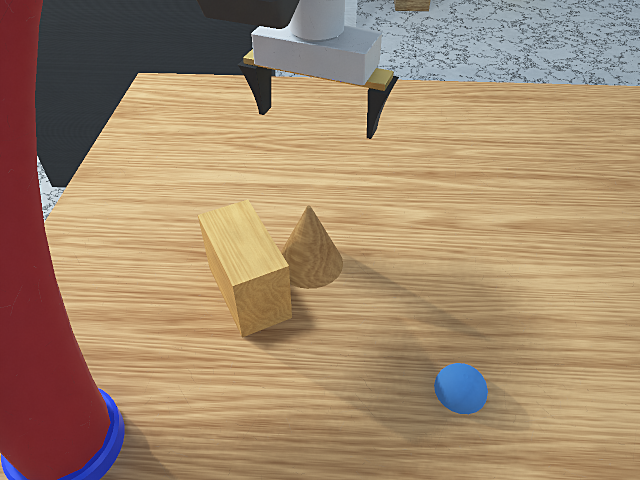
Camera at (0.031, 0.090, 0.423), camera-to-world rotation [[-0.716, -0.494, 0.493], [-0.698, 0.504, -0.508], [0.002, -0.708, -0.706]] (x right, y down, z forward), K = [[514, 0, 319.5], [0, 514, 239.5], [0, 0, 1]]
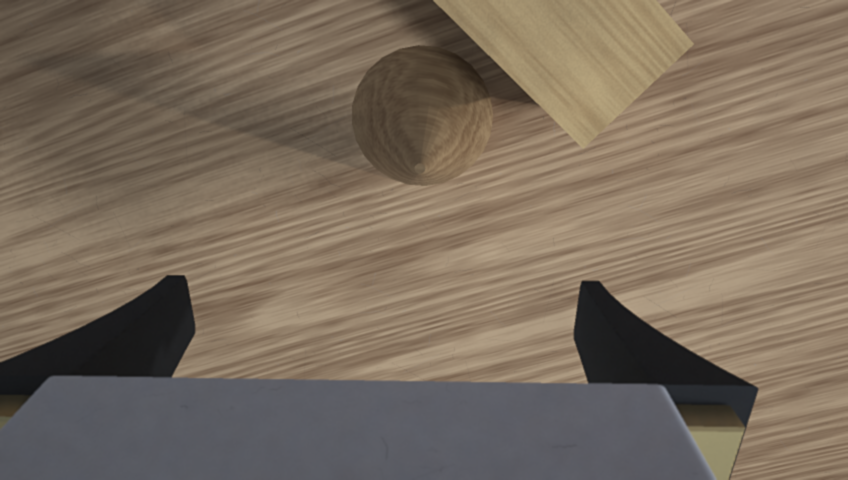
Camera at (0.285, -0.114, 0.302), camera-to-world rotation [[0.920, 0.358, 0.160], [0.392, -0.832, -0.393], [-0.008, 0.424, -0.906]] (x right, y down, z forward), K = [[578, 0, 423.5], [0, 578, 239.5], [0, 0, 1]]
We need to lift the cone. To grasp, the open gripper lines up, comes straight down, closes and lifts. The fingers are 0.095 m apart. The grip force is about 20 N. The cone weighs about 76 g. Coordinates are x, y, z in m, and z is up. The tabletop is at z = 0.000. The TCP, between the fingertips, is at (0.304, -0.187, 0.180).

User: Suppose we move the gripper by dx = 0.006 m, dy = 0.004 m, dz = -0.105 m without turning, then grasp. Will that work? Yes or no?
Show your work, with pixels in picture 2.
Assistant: Open fingertips: (303, 167) and (534, 170)
Their height above the table: 0.075 m
Way in: clear.
The fingers overlap it by 0.008 m from their tips.
Width at the pads: 0.010 m
Once gripped, the pads press on it about 25° from head-on.
Weight: about 76 g
Center of mass: (421, 129), 0.000 m horizontally from the middle of where it's gripped
The pads can hold that.
Answer: Yes
